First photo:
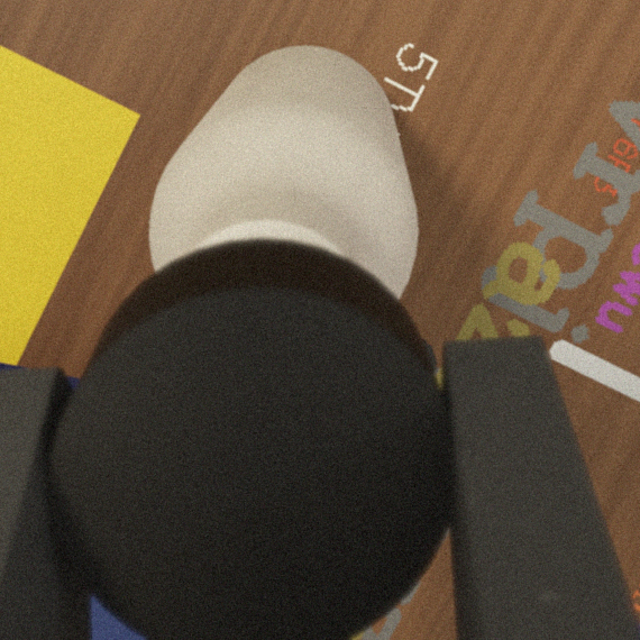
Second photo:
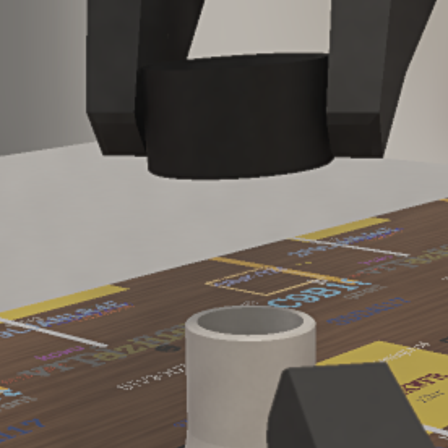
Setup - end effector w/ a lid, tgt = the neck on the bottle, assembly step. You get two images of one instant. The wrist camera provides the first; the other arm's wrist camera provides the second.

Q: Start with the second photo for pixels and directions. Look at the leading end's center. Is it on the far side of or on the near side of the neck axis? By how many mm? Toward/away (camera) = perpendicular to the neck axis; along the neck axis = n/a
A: 0 mm

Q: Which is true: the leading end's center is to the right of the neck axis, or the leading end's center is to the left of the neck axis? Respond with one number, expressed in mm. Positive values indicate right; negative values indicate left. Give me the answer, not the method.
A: -1

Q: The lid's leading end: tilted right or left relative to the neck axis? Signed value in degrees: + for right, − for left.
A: 3

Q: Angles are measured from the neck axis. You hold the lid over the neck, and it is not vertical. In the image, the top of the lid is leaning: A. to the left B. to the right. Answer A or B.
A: A
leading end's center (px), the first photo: x=262, y=403
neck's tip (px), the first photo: x=266, y=319
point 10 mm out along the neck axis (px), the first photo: x=258, y=356
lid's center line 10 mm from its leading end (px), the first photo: x=260, y=459
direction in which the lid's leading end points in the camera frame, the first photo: [-0.16, -0.20, 0.97]
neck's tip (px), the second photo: x=250, y=320
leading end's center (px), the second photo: x=240, y=165
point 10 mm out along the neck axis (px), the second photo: x=249, y=246
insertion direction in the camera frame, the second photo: [0.03, 0.98, 0.20]
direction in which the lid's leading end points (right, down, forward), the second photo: [0.07, 0.98, 0.19]
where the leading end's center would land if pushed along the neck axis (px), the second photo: x=242, y=320
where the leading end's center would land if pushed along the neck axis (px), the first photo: x=278, y=318

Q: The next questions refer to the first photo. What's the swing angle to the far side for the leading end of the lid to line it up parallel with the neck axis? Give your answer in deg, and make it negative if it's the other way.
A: -1
